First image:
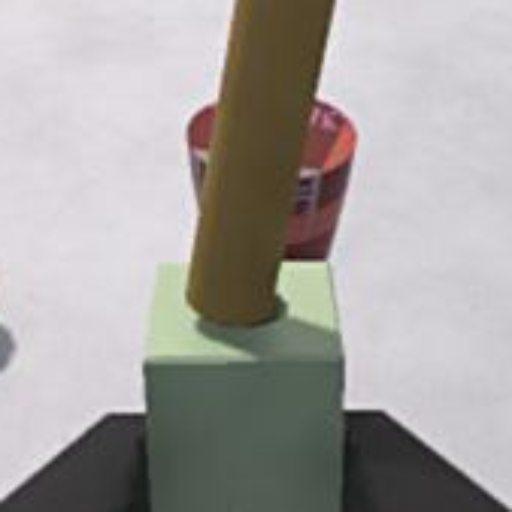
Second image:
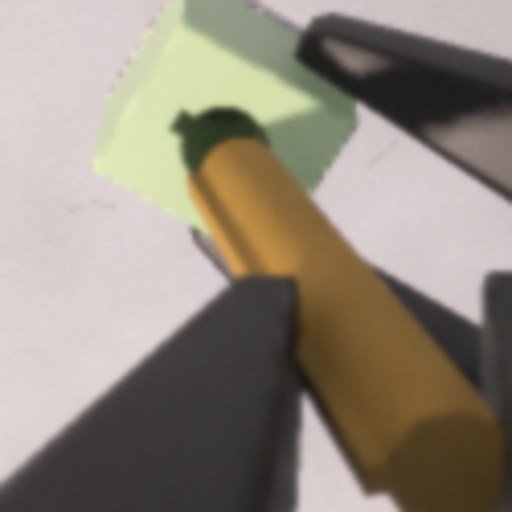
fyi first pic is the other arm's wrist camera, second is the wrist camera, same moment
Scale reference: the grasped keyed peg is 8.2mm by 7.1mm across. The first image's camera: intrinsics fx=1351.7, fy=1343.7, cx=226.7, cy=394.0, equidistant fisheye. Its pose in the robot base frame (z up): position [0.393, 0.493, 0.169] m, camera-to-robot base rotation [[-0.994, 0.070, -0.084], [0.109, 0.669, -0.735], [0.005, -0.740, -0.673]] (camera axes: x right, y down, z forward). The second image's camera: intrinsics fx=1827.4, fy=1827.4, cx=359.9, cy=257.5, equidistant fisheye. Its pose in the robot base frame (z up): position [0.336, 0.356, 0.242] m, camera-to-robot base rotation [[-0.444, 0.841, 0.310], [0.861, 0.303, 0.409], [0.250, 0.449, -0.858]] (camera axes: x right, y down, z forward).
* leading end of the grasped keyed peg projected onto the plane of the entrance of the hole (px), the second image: (240, 172)
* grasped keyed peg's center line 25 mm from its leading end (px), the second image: (297, 255)
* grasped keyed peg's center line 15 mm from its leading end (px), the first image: (259, 135)
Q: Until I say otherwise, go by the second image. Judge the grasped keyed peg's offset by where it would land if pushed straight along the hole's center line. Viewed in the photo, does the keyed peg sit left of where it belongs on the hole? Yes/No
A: No
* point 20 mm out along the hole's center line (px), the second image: (222, 231)
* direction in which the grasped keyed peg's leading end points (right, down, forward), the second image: [-0.23, -0.27, 0.94]
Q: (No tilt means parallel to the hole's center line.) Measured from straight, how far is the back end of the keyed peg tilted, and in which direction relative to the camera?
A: 6°, toward the camera
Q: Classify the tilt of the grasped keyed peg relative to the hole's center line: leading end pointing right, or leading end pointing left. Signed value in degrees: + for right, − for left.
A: -9
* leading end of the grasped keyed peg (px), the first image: (228, 303)
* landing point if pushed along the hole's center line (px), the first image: (228, 319)
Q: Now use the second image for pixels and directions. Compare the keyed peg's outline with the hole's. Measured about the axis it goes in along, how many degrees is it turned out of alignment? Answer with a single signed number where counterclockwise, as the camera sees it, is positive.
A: +34 degrees
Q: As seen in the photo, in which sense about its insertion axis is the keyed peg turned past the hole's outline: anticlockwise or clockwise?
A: anticlockwise
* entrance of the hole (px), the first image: (243, 305)
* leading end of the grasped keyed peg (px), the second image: (240, 178)
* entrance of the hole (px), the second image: (224, 147)
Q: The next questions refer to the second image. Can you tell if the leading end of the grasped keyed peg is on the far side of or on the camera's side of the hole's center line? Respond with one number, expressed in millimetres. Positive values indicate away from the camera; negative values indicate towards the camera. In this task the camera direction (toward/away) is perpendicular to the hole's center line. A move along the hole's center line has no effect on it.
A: 2.3
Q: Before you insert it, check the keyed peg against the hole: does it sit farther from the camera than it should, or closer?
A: Farther
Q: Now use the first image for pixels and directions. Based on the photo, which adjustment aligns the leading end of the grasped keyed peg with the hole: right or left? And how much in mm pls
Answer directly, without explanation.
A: 1.2 mm right
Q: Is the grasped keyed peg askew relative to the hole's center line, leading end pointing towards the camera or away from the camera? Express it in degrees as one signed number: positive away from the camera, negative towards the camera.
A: 5
